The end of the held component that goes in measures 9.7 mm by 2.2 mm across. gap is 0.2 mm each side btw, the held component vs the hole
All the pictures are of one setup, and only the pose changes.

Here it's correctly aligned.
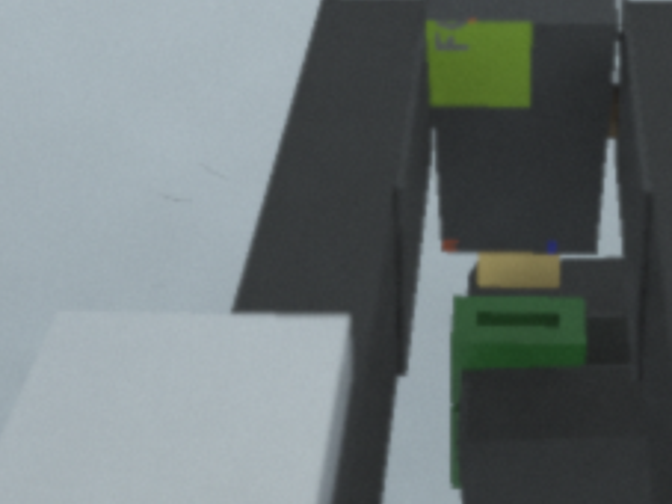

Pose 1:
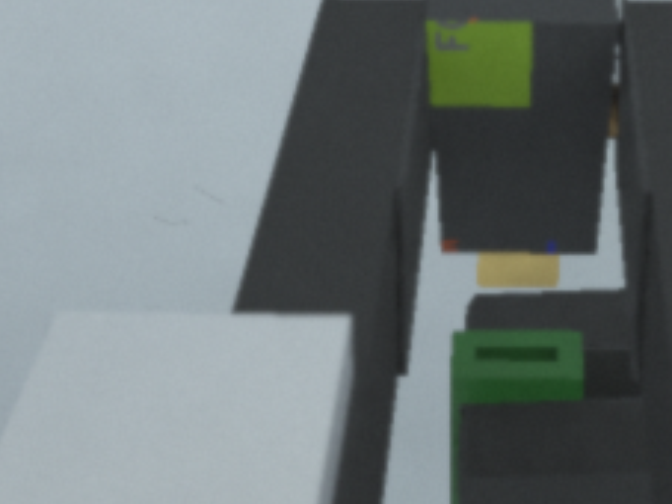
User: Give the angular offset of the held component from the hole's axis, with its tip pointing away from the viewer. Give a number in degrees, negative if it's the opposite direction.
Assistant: 0
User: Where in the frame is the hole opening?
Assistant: (516, 353)
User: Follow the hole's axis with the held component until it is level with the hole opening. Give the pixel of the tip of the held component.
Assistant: (516, 353)

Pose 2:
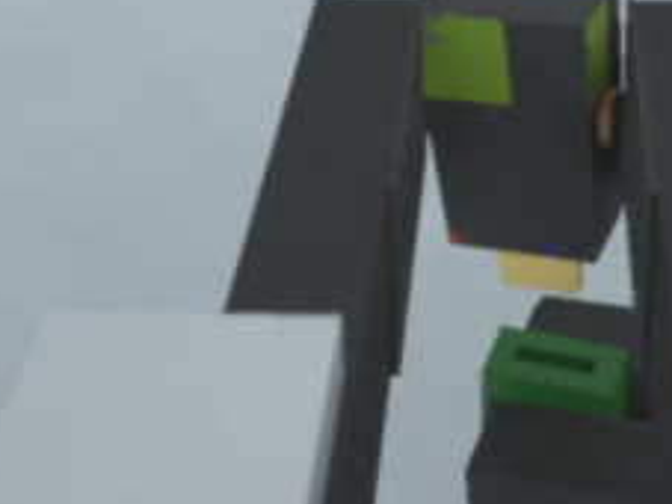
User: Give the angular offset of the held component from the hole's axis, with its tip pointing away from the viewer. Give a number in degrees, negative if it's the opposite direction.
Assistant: -1
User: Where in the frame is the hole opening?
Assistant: (555, 359)
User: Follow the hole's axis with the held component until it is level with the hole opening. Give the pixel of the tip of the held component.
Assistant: (541, 357)

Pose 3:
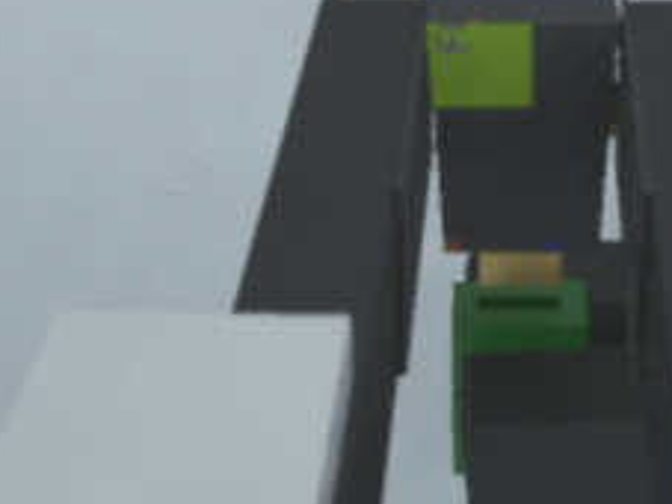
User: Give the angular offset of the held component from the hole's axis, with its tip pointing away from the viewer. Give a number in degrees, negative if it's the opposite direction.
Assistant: 0
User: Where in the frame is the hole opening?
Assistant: (519, 303)
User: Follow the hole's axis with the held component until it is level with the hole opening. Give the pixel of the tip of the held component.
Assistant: (519, 303)

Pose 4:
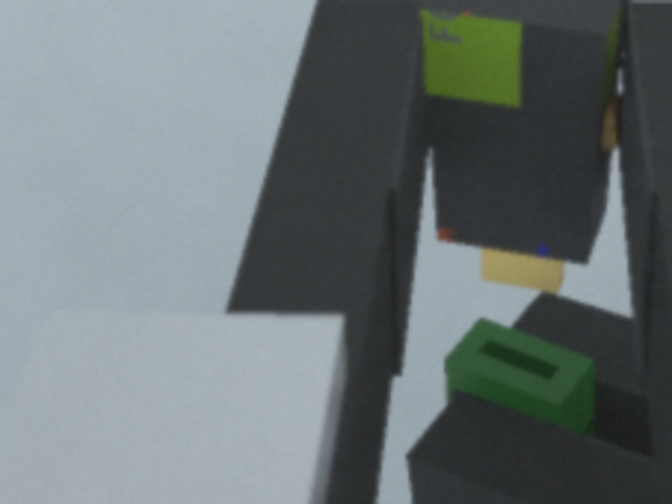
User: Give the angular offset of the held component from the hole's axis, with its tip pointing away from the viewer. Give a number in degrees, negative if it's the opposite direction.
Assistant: -3
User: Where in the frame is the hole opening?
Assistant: (518, 359)
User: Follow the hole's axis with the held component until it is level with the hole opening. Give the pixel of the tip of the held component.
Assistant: (524, 352)

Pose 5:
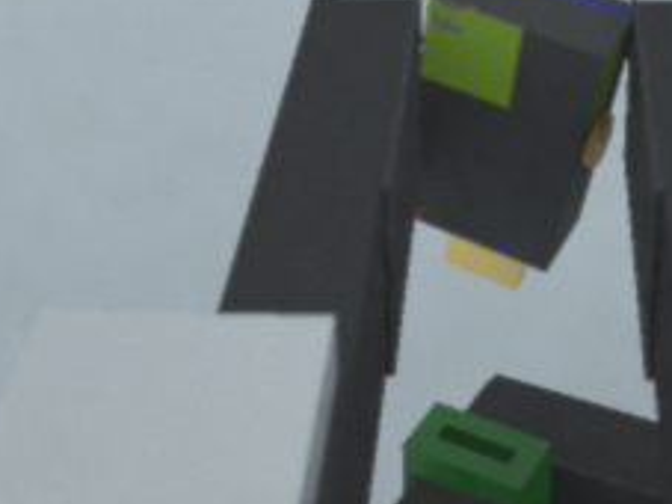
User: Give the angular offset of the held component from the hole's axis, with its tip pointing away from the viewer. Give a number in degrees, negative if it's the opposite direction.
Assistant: 4
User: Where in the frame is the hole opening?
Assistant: (476, 444)
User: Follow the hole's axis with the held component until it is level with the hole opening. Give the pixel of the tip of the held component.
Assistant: (482, 409)

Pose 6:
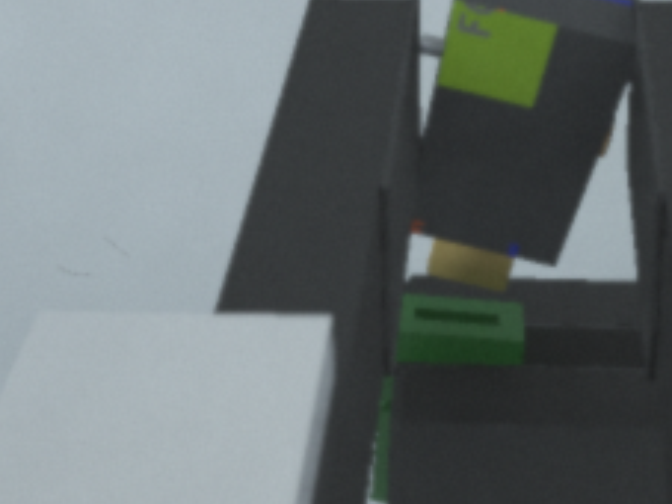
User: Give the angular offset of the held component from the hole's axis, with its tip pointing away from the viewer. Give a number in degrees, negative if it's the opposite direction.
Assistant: 8
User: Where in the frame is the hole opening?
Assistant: (456, 316)
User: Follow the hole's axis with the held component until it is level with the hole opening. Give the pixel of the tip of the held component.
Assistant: (461, 311)

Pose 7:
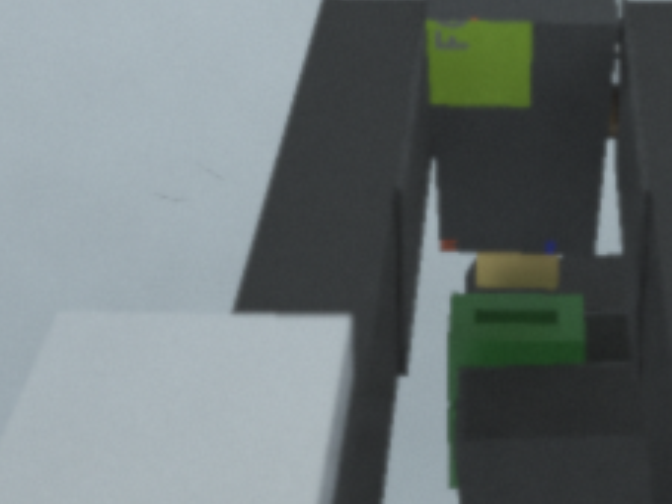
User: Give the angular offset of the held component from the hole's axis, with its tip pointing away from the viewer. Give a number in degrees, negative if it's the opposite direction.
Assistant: 0
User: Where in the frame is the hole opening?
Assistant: (516, 316)
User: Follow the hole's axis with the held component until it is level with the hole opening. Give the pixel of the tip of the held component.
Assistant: (516, 307)
